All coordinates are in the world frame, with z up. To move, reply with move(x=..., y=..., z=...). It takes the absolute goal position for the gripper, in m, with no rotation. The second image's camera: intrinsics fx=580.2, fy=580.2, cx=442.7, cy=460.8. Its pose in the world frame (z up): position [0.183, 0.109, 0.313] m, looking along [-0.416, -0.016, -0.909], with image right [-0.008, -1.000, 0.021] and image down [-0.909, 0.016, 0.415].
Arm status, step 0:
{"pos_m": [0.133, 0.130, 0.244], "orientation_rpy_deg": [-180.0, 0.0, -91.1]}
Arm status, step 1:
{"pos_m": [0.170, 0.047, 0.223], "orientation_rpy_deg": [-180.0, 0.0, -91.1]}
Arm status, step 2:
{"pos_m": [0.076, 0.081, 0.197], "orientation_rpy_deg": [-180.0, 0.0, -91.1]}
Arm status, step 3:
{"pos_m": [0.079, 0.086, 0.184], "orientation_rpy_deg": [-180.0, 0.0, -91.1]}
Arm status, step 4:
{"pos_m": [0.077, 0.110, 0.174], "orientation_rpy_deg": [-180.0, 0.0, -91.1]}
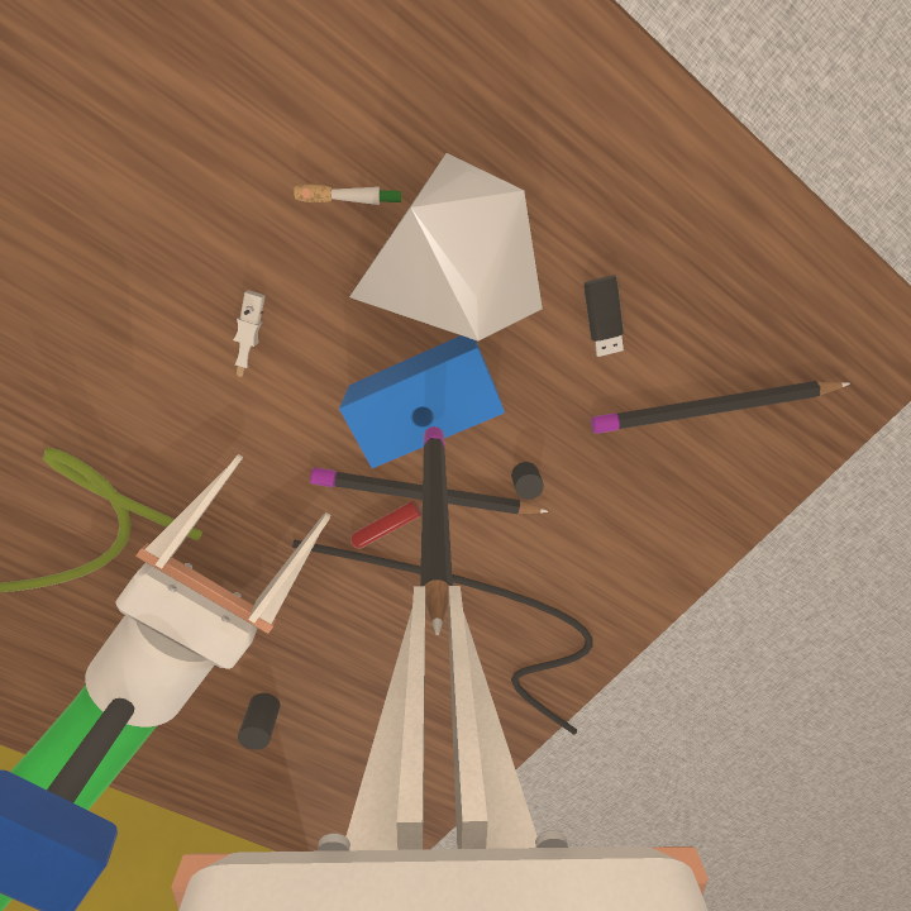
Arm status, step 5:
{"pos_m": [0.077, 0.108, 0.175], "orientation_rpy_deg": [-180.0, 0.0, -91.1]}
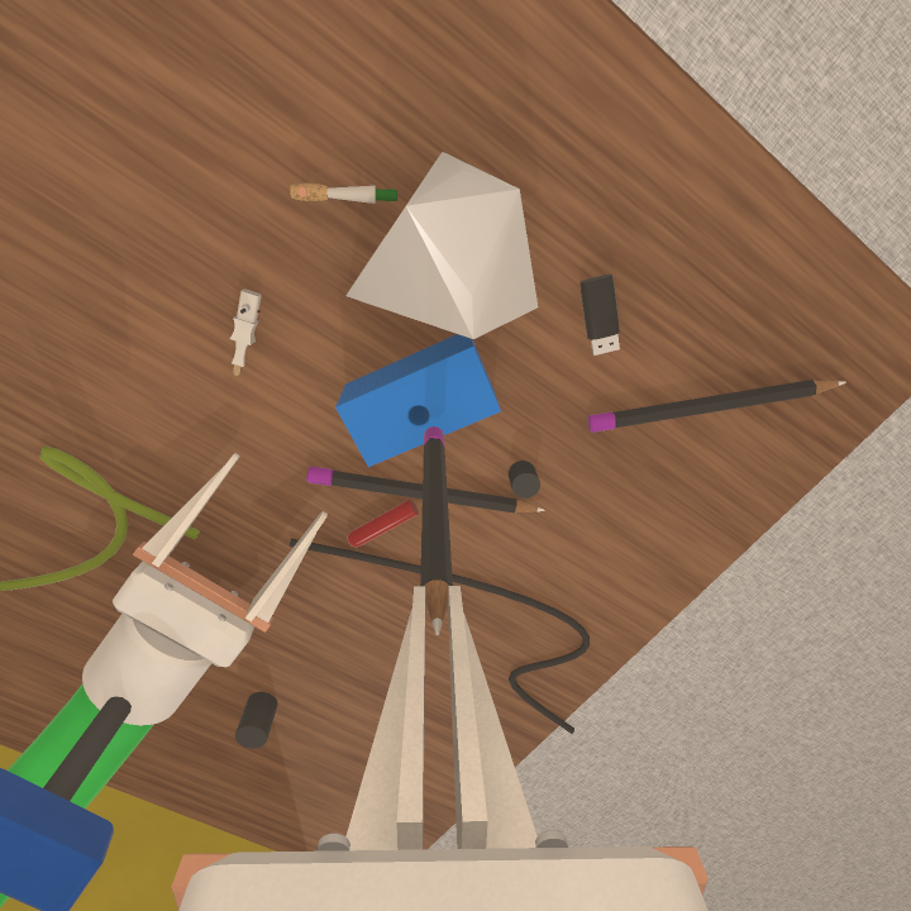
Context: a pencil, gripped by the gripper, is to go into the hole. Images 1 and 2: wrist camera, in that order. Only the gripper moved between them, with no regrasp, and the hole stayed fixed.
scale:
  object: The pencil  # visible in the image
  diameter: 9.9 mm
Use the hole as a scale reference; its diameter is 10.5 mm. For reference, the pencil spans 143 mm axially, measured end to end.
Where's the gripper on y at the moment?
0.108
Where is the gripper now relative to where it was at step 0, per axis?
[-0.056, -0.022, -0.069]
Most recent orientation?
[-180.0, 0.0, -91.1]
